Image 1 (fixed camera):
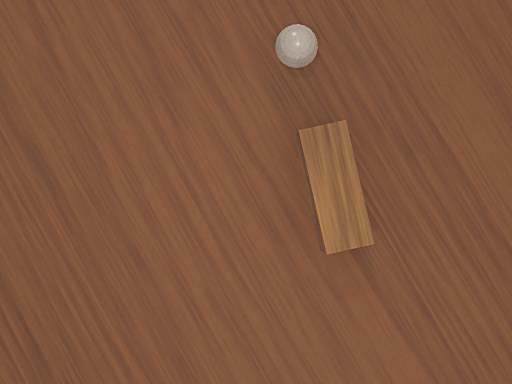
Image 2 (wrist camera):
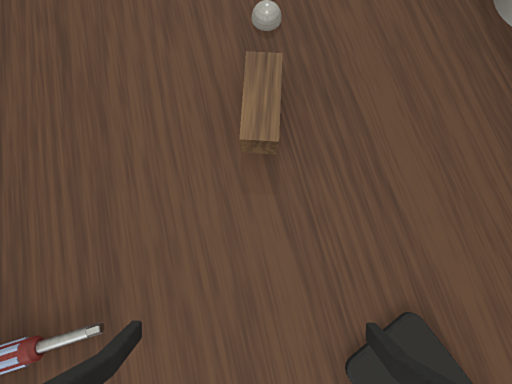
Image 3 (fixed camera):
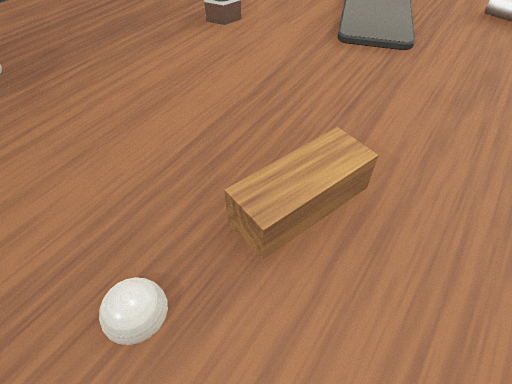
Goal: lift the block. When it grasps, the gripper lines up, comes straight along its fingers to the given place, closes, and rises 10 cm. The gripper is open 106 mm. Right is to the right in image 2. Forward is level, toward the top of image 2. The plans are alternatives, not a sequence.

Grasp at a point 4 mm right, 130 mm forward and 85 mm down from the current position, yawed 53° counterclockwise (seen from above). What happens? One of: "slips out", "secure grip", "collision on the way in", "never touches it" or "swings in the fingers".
slips out

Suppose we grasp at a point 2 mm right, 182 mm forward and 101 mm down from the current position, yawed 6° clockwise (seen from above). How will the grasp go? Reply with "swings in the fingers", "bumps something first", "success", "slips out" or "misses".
bumps something first

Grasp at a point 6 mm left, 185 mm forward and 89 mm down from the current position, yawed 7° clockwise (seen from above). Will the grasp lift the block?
Yes

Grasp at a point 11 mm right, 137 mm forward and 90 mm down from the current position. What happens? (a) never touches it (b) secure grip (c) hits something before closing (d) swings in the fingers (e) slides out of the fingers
b

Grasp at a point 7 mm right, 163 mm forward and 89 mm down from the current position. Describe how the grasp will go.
It's held firmly, and lifts cleanly.

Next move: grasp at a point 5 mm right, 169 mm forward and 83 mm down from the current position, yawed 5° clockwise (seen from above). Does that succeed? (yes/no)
yes

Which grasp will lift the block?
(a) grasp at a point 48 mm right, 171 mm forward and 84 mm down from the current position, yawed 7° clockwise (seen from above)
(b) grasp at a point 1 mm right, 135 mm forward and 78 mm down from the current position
(b)

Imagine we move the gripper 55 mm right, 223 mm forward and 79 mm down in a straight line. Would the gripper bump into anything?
Yes

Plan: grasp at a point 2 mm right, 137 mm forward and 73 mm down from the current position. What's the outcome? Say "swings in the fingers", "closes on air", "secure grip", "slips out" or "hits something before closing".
secure grip

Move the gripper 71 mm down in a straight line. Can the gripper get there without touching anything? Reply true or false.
true

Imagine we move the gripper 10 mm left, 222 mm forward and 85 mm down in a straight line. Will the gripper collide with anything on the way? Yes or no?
No
